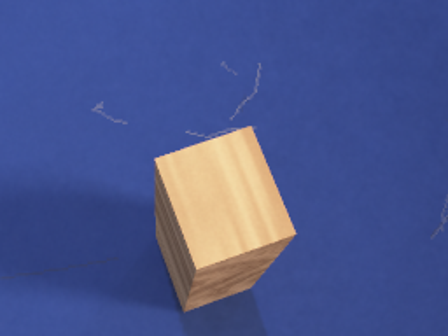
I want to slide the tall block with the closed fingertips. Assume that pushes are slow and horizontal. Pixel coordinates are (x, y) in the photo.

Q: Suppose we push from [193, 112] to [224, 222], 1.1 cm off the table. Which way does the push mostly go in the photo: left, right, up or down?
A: down

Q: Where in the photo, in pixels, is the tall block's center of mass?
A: [211, 235]

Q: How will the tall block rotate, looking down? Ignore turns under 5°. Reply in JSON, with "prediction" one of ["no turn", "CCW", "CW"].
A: {"prediction": "CW"}
